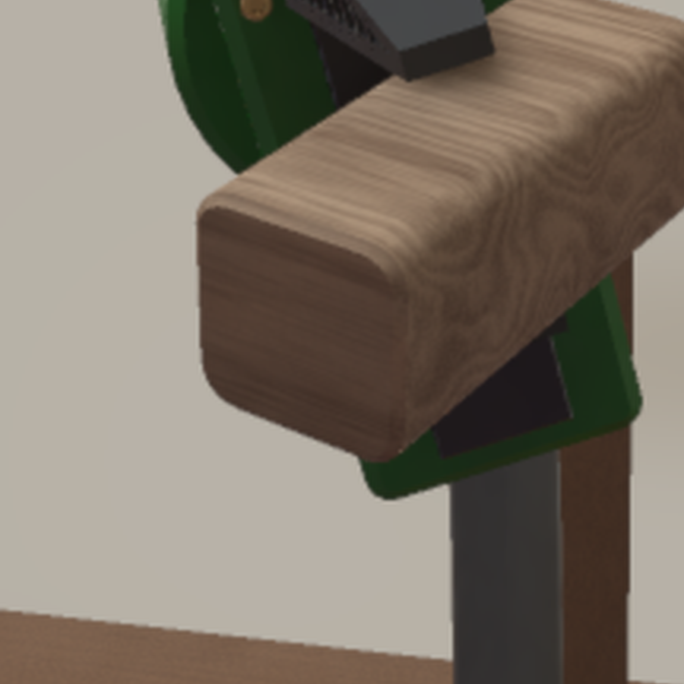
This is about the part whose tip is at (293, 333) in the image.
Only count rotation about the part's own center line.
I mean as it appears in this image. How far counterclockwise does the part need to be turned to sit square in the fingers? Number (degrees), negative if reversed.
20
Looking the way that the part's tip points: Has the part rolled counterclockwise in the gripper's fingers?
yes
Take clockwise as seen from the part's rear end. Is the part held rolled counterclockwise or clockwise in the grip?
counterclockwise
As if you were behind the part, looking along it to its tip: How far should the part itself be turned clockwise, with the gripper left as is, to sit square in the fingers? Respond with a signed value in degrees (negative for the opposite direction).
20
